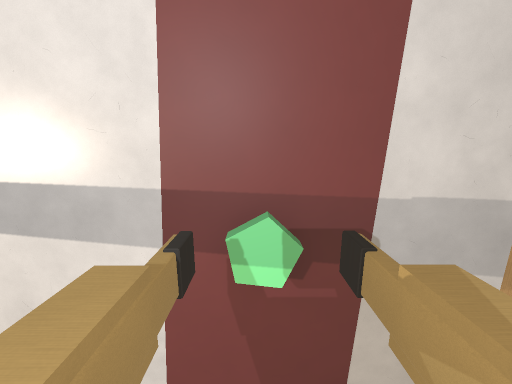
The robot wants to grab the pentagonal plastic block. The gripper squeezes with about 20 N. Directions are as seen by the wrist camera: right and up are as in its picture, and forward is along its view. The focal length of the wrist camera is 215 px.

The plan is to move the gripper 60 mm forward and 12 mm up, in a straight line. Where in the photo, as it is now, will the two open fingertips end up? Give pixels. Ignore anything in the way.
(214, 217) and (311, 217)

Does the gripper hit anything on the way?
No.

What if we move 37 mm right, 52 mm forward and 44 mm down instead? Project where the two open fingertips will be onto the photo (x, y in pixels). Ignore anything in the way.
(259, 288) and (360, 288)

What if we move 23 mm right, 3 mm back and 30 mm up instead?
(234, 198) and (384, 198)
